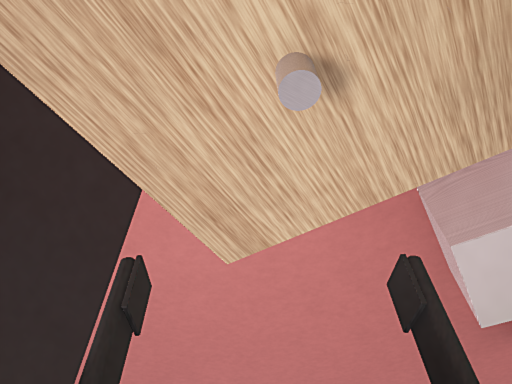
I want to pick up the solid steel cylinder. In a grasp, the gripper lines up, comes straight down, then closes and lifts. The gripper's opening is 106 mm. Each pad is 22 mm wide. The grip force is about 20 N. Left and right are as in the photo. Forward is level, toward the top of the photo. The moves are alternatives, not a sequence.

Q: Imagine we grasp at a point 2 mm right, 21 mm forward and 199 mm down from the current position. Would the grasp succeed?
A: No

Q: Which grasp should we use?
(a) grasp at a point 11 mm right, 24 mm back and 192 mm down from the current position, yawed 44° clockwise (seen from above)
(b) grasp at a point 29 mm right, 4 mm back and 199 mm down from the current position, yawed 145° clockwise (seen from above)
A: (b)

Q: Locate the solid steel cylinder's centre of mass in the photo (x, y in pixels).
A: (297, 81)

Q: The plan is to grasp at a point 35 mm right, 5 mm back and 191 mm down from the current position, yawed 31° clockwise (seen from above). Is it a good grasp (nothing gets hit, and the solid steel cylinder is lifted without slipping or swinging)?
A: Yes

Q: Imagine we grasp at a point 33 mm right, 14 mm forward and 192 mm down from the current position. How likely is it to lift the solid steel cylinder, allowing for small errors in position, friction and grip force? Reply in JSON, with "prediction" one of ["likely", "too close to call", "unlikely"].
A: {"prediction": "too close to call"}

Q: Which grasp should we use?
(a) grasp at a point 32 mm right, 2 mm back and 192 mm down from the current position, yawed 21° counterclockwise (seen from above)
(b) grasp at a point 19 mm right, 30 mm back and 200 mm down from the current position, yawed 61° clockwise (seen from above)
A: (a)

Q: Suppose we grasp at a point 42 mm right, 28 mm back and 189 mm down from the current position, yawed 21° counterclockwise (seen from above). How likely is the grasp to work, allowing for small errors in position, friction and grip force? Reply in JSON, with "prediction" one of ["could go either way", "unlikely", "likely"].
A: {"prediction": "unlikely"}

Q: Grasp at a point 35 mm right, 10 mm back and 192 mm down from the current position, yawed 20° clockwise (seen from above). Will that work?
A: Yes

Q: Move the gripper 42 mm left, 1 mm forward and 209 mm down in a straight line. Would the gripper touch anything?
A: Yes

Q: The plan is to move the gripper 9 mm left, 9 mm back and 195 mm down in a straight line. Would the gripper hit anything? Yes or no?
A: Yes
